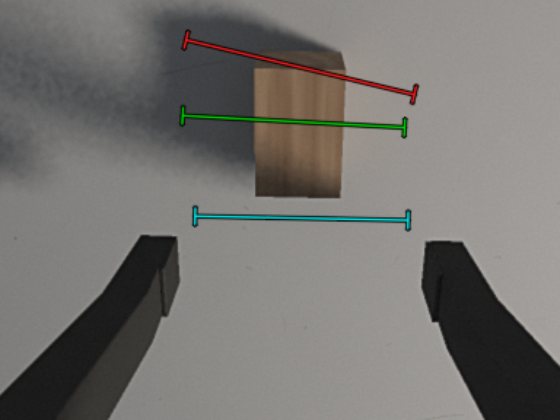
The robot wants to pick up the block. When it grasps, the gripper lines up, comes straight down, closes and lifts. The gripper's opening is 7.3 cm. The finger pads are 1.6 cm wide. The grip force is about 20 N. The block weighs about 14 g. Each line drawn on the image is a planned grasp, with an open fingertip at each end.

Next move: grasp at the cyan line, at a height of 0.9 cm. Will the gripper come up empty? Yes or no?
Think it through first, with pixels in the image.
Open fingertips: (195, 216) and (408, 220)
Way in: clear.
Between the pads: nothing. They close 0.7 cm to the side of it.
Answer: Yes
